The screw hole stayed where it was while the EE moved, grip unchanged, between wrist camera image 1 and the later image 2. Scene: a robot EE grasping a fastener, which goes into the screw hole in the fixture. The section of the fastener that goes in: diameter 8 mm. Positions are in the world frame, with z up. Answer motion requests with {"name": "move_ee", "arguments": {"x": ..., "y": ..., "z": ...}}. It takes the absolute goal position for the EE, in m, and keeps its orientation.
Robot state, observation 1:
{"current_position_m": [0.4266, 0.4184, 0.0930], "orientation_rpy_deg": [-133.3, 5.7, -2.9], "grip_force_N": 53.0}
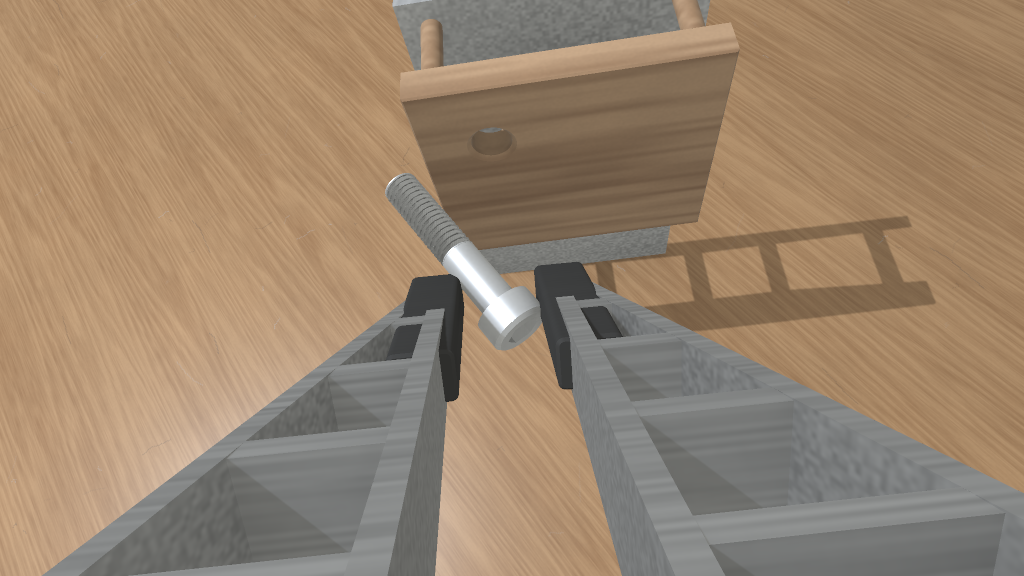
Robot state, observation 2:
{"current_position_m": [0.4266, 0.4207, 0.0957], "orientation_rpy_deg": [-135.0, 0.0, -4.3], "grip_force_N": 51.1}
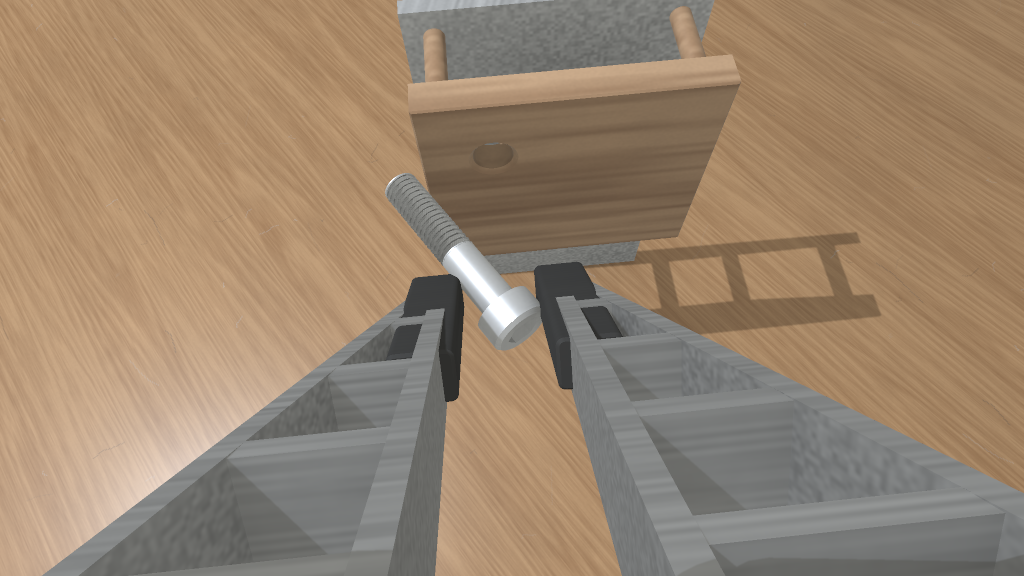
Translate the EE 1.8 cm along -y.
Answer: {"name": "move_ee", "arguments": {"x": 0.4266, "y": 0.4027, "z": 0.0957}}

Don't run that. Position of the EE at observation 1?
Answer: [0.4266, 0.4184, 0.0930]
